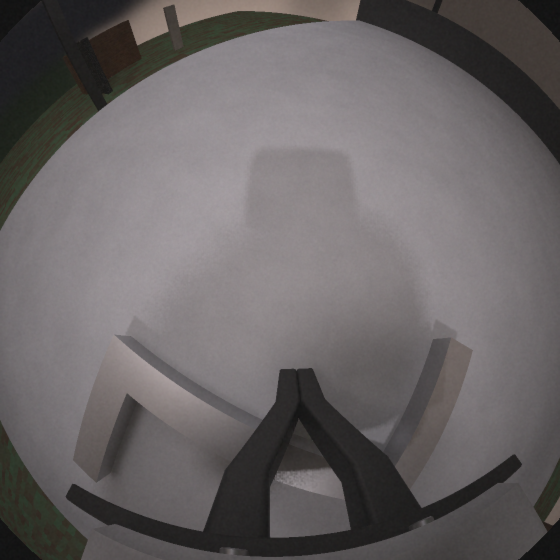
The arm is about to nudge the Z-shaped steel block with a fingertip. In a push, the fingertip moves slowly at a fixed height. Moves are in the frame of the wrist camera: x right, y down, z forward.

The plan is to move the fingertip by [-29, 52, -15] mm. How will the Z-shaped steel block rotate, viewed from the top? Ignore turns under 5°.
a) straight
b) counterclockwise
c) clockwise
a

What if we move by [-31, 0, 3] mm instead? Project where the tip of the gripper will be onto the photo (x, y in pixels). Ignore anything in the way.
[228, 375]
